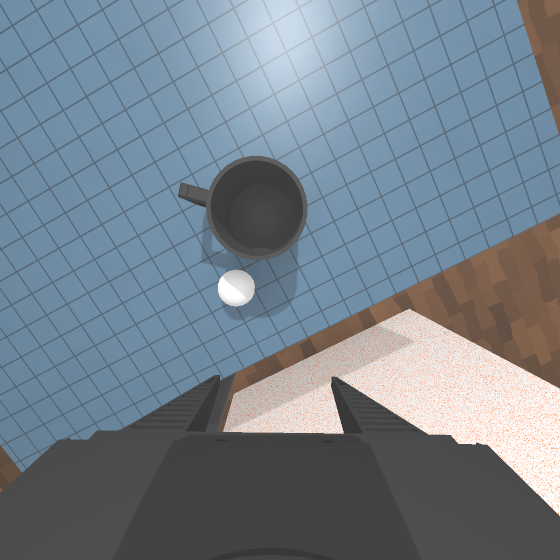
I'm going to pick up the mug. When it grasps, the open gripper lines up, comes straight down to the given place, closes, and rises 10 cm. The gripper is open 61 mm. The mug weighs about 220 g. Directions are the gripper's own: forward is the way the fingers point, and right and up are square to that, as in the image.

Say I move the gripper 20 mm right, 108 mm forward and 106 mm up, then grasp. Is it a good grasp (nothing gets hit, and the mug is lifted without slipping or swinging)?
Yes

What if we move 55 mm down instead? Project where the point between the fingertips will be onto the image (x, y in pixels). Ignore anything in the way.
(274, 468)

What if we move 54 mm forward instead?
(276, 341)
